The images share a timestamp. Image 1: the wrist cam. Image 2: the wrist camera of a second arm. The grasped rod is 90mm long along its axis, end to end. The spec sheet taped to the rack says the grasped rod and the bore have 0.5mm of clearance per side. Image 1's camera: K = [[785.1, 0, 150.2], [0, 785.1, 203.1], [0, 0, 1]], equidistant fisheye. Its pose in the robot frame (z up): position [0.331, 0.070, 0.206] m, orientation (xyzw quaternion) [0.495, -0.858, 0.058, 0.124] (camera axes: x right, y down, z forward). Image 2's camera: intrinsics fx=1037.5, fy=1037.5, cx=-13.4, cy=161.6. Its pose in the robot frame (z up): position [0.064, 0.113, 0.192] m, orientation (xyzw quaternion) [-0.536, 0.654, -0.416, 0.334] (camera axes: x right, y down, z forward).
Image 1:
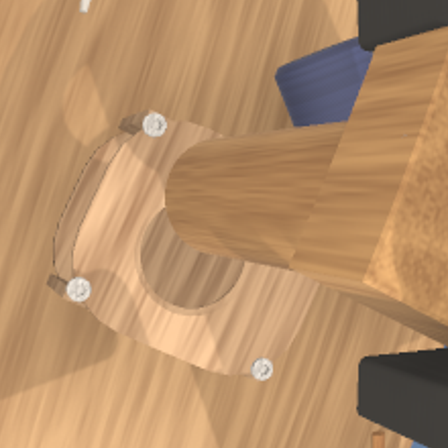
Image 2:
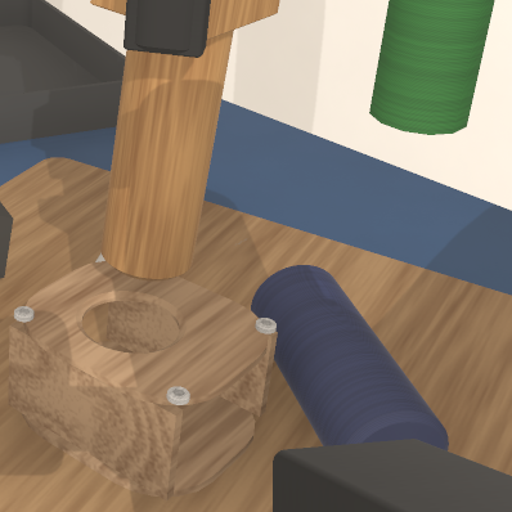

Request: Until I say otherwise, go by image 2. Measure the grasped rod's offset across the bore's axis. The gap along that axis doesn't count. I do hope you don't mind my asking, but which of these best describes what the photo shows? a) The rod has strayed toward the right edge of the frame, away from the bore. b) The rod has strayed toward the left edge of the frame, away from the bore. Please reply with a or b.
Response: a

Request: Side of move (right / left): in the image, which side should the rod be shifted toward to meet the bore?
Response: Left

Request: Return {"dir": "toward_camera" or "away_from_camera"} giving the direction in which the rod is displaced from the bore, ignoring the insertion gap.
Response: {"dir": "away_from_camera"}

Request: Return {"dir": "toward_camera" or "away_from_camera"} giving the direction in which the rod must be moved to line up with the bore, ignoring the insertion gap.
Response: {"dir": "toward_camera"}

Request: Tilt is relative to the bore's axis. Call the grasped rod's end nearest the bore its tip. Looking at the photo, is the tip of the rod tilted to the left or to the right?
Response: To the left.

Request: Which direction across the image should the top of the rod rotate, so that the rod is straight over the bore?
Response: Left
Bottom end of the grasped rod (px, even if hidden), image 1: (215,196)
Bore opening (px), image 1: (195,253)
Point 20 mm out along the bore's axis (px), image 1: (226,261)
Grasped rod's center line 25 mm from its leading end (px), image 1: (267,198)
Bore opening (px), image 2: (130,320)
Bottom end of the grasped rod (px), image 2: (145,259)
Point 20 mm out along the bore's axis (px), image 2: (136,257)
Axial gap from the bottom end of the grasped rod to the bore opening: 12 mm
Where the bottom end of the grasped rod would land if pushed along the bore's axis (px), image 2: (142,295)
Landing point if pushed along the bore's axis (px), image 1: (198,195)
